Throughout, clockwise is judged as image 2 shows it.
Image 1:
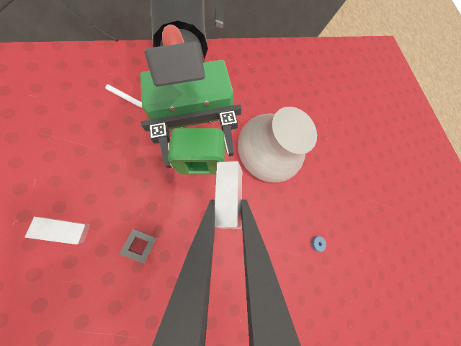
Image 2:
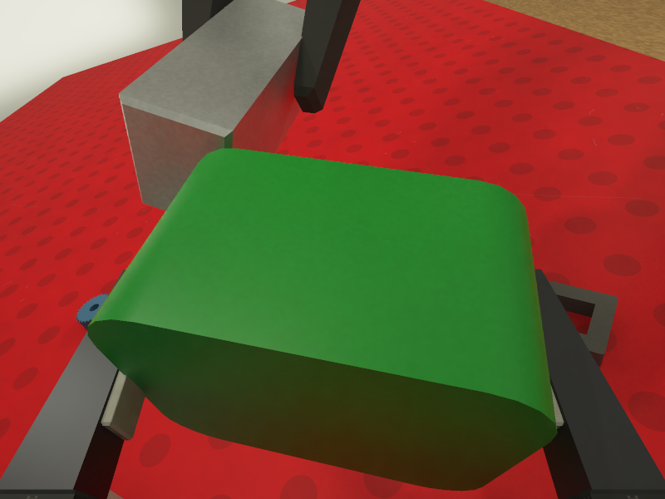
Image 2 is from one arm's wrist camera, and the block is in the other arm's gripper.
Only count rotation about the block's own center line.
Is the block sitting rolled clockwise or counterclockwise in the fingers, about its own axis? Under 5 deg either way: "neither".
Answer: Clockwise

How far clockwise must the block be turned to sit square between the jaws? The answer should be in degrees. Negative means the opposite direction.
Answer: -12
